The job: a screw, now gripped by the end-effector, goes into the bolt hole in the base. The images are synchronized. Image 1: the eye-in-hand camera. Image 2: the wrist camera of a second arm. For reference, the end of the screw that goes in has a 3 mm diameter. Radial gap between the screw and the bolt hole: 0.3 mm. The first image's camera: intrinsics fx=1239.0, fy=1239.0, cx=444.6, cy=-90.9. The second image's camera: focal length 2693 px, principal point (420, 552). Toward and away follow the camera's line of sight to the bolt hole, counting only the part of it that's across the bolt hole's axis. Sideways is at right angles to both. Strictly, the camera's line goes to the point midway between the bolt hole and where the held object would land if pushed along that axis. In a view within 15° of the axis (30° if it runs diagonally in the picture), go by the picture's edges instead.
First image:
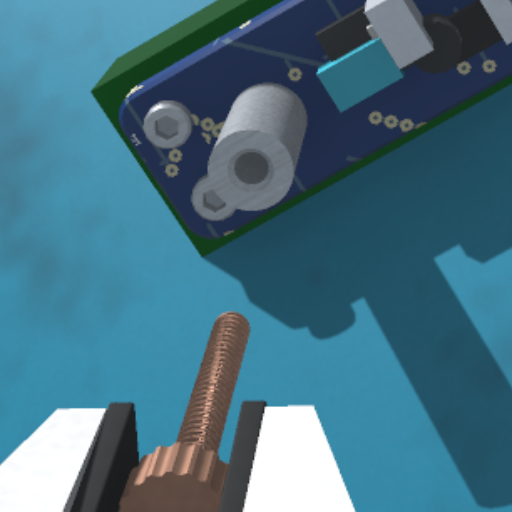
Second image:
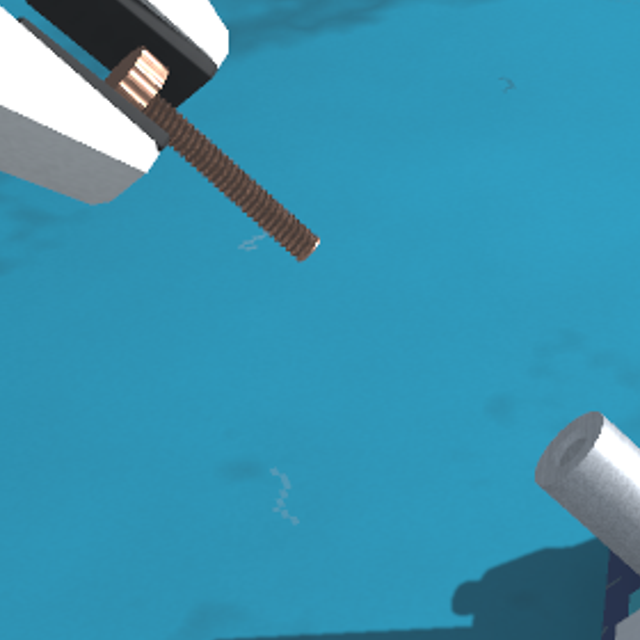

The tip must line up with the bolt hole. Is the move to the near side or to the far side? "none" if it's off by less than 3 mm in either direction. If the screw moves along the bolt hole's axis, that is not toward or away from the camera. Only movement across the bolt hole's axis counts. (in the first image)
none
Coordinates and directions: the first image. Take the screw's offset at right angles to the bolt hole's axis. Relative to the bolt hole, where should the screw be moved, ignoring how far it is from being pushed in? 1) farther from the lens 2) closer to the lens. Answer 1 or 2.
1
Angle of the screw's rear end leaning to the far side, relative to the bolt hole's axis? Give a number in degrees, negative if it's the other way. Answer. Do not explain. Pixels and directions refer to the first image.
0
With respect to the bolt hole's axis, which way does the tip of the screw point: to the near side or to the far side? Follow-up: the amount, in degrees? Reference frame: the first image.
0°
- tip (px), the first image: (232, 327)
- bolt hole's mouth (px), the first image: (250, 170)
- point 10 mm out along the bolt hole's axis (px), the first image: (236, 210)
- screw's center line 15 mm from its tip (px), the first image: (198, 441)
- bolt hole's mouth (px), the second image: (568, 448)
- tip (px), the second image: (309, 250)
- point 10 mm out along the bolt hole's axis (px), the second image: (495, 382)
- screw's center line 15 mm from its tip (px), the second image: (187, 140)
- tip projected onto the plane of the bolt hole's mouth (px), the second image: (556, 472)
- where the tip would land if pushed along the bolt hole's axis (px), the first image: (278, 168)
